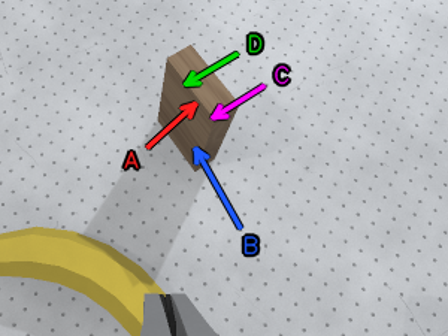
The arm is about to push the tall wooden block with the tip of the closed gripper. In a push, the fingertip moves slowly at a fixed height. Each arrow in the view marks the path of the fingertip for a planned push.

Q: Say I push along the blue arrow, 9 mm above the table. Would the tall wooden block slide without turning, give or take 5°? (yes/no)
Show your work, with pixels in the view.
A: The push goes from [240, 227] to [196, 149].
In the view, it goes mostly up.
The center of mass is at [193, 113]. Projected to the push's height, it's at [187, 134].
The push's line passes through the center of mass.
Pushing up, through the center of mass, slides it with almost no turn.
Answer: yes
